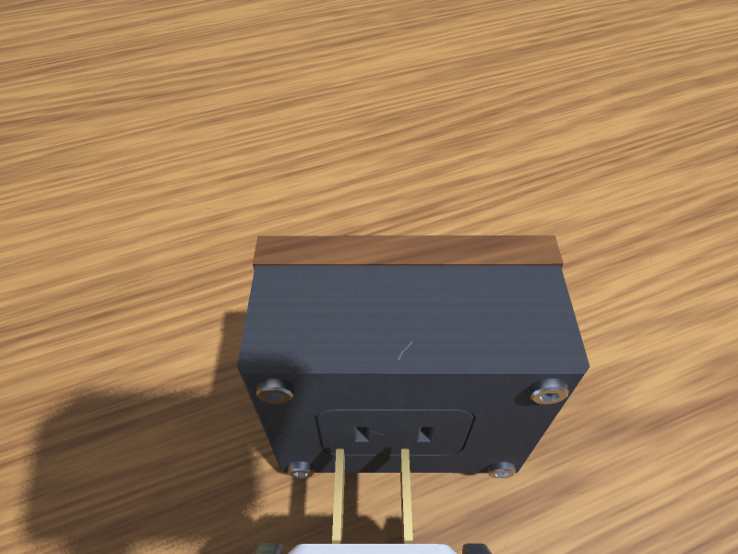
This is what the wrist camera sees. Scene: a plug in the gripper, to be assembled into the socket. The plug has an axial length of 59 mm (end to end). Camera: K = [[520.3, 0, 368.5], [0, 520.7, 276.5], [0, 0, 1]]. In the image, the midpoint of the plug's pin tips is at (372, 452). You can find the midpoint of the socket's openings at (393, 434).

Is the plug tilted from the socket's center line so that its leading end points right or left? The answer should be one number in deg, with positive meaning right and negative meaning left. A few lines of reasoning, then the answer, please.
Leading end at (372, 452)
10 mm back along its center line: (372, 505)
If it were straight, that would be at (372, 505)
The difference has a component of 0.0 px left
At about 5.31 px/mm, that's 0.0 / 5.31 = 0.0 mm
Its rear end leans asin(0.0 / 10) = 0° that way
=> 0
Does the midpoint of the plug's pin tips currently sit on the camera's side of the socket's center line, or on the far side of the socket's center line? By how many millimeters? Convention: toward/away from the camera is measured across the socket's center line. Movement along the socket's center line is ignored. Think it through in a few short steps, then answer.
Leading end at (372, 452), socket at (393, 434)
Gap along the axis ≈ 2.8 mm
Pushed straight in, it lands at (372, 439)
Its miss has a component of 4.6 px away from the camera
Scale that way ≈ 1.86 px/mm
Offset = 4.6 / 1.86 = 2.5 mm
=> far side, 2.5 mm
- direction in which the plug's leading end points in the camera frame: [0.00, -0.78, 0.62]
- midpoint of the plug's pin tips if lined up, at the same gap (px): (393, 448)
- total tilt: 0°
